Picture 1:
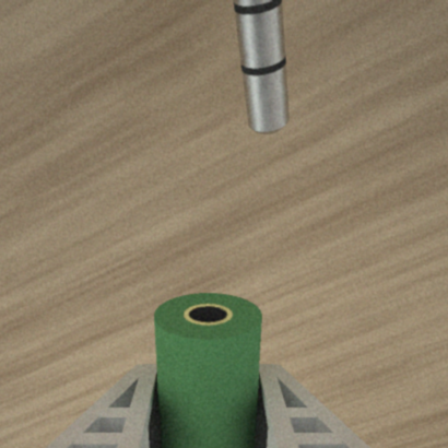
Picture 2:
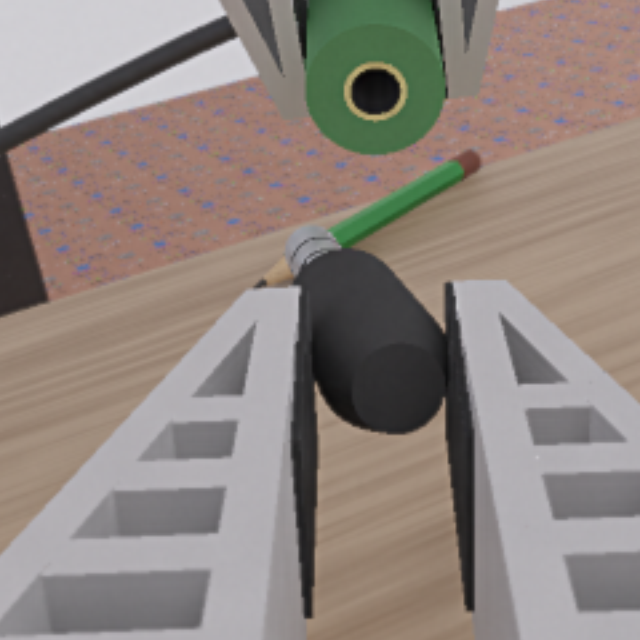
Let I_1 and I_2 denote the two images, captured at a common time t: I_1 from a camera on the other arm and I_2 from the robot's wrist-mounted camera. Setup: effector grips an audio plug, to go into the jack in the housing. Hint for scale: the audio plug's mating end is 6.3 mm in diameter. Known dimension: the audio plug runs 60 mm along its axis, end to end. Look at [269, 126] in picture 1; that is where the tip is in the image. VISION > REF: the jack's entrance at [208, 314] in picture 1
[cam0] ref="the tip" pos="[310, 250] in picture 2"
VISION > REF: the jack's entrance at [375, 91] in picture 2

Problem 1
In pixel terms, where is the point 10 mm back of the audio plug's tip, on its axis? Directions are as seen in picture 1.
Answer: [262, 57]
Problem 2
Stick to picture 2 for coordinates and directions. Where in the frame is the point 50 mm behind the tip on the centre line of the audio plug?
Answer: [378, 357]
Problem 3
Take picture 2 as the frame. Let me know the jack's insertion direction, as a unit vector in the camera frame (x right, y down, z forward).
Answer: [-0.04, -0.56, 0.83]
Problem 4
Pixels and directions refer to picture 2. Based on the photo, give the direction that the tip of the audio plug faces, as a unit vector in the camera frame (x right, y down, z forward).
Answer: [-0.18, -0.25, 0.95]
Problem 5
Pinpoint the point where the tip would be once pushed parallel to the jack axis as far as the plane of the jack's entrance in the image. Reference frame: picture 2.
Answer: [312, 144]
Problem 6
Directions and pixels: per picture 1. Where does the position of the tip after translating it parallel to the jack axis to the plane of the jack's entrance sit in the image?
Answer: [259, 299]
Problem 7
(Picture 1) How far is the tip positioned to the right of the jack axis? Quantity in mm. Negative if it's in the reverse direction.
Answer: 9.1
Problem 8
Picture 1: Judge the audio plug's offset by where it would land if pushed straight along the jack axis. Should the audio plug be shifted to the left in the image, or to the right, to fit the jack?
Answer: It should be shifted to the left.
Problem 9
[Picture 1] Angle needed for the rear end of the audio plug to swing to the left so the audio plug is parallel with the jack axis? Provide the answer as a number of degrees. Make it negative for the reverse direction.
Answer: -9
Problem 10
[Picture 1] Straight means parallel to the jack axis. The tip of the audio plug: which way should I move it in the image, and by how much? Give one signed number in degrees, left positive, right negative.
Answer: 9°
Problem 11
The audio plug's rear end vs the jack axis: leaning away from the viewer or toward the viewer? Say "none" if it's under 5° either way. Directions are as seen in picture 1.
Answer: Toward
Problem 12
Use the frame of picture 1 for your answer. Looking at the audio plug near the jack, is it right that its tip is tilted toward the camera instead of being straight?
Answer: No
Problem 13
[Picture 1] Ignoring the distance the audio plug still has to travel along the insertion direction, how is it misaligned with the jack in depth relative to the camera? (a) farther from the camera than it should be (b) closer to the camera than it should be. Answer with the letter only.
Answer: a
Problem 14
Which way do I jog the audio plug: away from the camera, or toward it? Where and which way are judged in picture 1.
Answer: toward
